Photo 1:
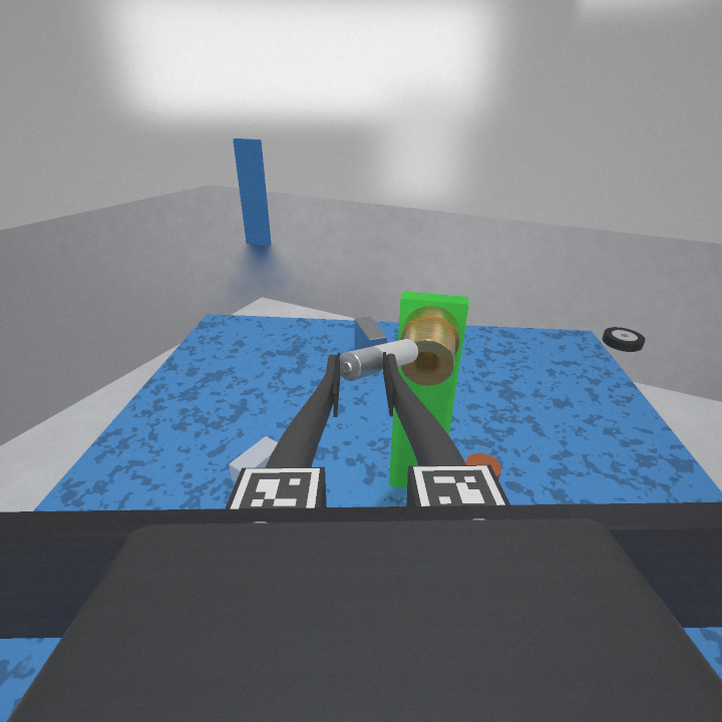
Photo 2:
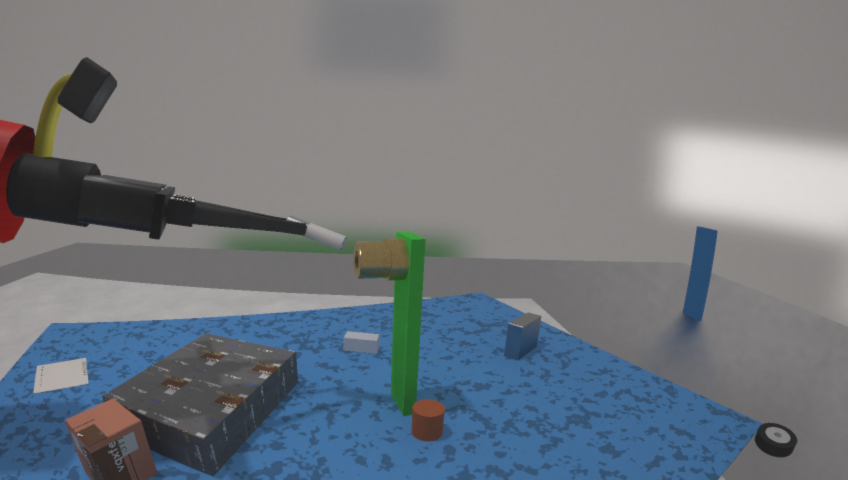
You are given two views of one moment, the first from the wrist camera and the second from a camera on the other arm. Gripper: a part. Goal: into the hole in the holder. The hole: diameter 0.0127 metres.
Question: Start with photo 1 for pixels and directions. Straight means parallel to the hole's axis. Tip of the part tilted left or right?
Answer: Right
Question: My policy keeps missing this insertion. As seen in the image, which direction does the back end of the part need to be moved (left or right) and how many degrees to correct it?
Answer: Right, 25 degrees
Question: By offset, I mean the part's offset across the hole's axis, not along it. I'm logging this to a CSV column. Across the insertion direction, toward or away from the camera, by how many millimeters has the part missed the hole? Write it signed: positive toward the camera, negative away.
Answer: 9
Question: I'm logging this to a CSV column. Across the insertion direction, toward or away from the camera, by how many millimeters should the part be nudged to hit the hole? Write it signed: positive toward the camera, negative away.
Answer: -9
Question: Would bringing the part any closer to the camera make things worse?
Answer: Yes
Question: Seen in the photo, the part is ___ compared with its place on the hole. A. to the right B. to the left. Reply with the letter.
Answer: B
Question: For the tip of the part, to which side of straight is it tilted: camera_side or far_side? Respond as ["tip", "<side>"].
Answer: ["tip", "far_side"]
